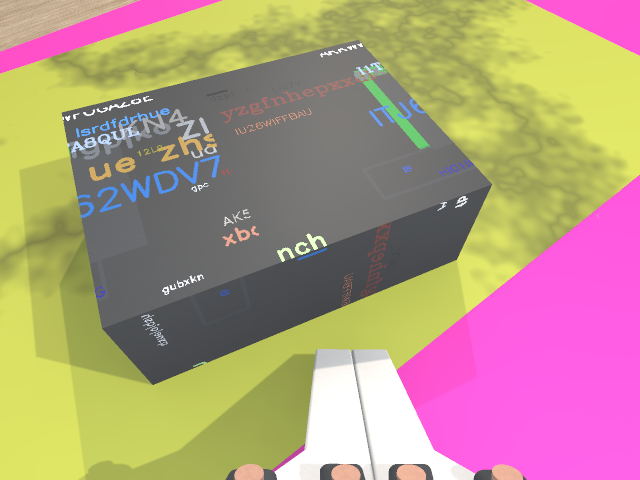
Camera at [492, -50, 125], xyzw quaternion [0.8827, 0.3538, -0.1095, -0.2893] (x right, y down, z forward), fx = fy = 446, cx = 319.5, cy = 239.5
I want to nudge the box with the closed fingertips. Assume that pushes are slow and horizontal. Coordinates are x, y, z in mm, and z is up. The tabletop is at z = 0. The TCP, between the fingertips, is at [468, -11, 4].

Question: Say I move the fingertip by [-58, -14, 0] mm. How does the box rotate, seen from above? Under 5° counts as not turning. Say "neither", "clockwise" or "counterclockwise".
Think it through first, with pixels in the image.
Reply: The push goes from [351, 365] to [182, 273].
In the image, it goes mostly left.
The center of mass is at [269, 189]. Projected to the push's height, it's at [272, 217].
The push's line passes below the center of mass.
Pushing left, below the center of mass, turns it clockwise.
Answer: clockwise

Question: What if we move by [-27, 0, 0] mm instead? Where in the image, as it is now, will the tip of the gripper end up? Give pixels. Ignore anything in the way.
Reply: [284, 305]

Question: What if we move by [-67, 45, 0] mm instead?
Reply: [295, 164]
